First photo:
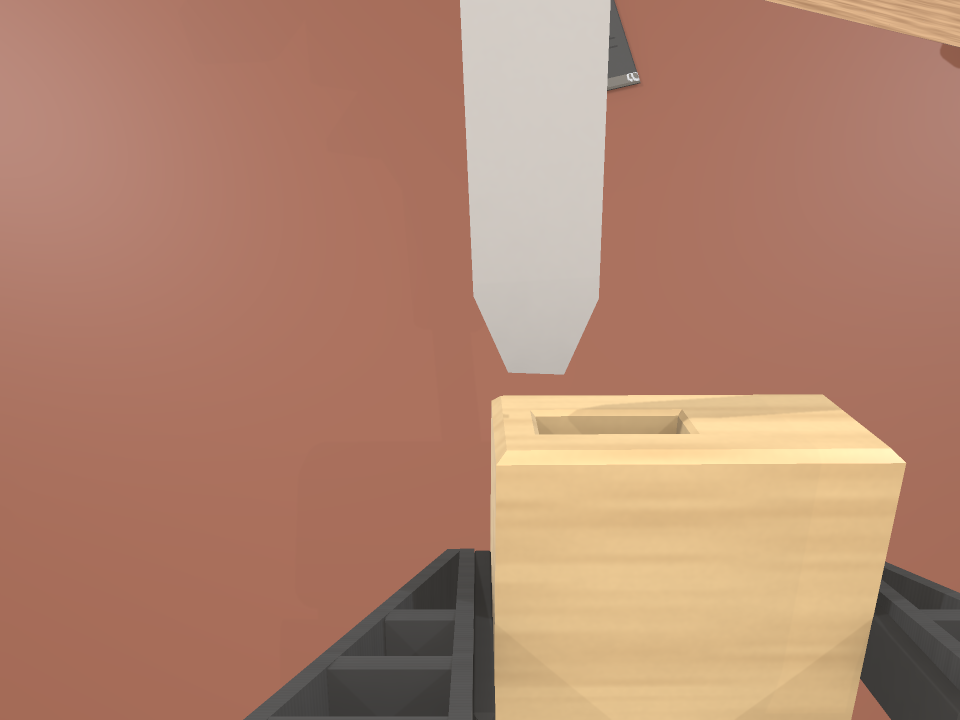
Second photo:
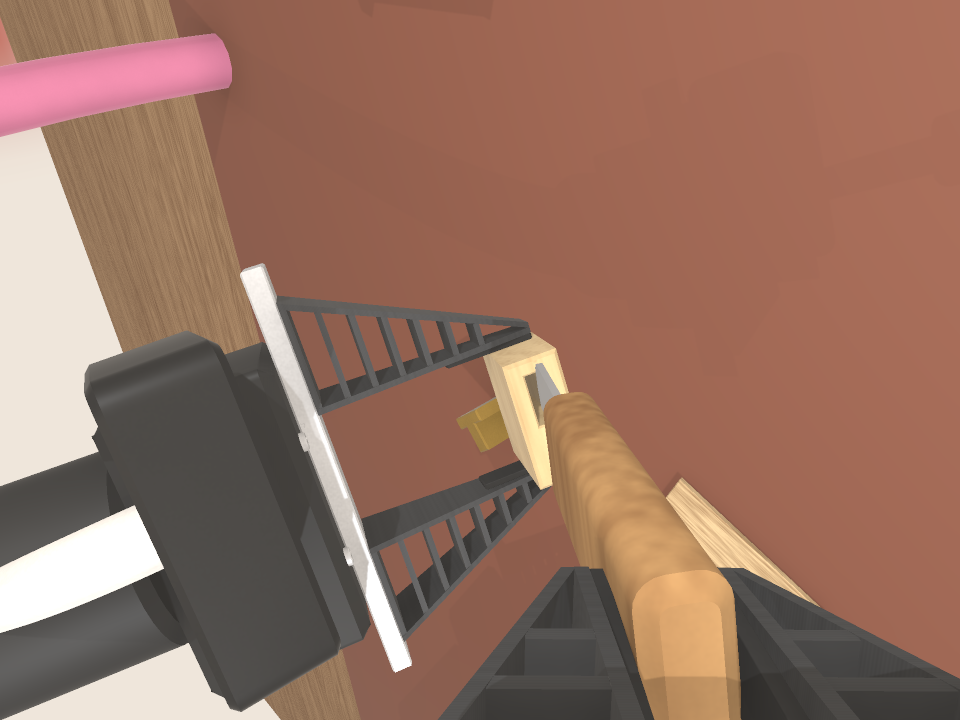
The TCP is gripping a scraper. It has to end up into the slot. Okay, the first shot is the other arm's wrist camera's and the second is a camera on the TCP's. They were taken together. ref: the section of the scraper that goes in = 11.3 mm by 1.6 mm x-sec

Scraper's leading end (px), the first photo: (536, 371)
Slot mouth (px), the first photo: (611, 421)
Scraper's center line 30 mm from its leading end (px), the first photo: (535, 27)
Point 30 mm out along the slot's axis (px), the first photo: (632, 98)
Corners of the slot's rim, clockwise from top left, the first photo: (535, 411), (678, 411), (692, 431), (539, 432)
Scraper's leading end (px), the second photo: (537, 377)
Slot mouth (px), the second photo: (541, 398)
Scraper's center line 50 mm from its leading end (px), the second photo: (570, 440)
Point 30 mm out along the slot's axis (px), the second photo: (576, 433)
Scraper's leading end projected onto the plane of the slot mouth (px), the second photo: (532, 373)
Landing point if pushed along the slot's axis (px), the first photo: (534, 422)

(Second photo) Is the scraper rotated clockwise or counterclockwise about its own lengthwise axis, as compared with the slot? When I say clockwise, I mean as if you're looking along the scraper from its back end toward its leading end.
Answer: Clockwise

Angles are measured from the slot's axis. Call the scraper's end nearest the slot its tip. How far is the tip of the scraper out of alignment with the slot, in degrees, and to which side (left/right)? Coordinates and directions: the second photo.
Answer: 8 degrees, right

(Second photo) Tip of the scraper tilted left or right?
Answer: Right

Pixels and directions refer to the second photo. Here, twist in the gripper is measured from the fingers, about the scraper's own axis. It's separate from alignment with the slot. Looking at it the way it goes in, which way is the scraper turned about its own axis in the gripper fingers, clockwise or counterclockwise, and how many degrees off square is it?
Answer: 9° counterclockwise

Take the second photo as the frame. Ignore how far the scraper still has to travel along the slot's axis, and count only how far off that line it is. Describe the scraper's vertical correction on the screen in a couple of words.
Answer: Move it down

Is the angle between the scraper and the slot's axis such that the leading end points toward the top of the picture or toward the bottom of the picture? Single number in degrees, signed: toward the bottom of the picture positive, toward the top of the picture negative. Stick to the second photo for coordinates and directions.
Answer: 0

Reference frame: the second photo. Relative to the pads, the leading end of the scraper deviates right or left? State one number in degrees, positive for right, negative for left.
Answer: -3

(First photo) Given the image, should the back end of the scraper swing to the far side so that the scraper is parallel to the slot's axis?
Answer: Yes

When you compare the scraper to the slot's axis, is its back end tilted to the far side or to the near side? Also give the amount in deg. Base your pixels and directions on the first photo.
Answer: Near side, 8 deg
